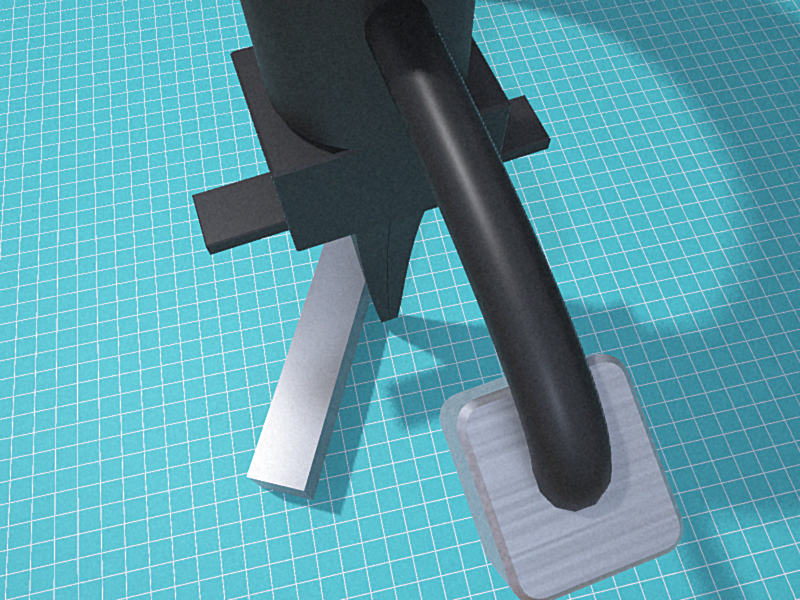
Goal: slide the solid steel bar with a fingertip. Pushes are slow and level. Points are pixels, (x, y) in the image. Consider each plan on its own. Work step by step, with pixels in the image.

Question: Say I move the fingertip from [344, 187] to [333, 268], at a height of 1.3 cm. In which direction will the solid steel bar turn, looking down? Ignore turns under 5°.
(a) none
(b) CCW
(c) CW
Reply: Center of mass: [321, 359]
The line of the push goes through the center of mass.
That leaves almost no lever to turn it.
Answer: a

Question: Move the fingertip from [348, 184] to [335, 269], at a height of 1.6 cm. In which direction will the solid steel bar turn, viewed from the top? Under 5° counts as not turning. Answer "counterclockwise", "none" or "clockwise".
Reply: Center of mass: [321, 359]
The line of the push goes through the center of mass.
That leaves almost no lever to turn it.
Answer: none

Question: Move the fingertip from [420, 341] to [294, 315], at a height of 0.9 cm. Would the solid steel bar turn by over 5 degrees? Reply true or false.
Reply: Center of mass: [321, 359]
Looking along the push, its line passes 2.2 cm right of the center of mass.
Pushing on the right turns it counterclockwise.
Answer: true

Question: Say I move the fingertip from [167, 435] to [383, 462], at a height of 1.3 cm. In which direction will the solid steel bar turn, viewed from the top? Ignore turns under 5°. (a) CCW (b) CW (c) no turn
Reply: Center of mass: [321, 359]
Looking along the push, its line passes 4.5 cm right of the center of mass.
Pushing on the right turns it counterclockwise.
Answer: a

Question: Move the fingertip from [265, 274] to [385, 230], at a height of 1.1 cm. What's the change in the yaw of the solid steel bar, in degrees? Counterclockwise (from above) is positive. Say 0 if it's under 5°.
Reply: Center of mass: [321, 359]
Looking along the push, its line passes 5.8 cm left of the center of mass.
Pushing on the left turns it clockwise.
Answer: -7

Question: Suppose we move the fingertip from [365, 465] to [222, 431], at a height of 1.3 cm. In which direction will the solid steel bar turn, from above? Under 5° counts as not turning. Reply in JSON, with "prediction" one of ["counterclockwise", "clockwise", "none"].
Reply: Center of mass: [321, 359]
Looking along the push, its line passes 4.4 cm left of the center of mass.
Pushing on the left turns it clockwise.
Answer: {"prediction": "clockwise"}

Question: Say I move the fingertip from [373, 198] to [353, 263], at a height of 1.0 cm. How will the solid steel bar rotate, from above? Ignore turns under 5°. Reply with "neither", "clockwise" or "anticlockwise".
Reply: Center of mass: [321, 359]
The line of the push goes through the center of mass.
That leaves almost no lever to turn it.
Answer: neither

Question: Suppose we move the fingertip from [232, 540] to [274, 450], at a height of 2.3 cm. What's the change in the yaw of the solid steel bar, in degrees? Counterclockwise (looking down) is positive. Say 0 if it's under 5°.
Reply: Center of mass: [321, 359]
The line of the push goes through the center of mass.
That leaves almost no lever to turn it.
Answer: 0
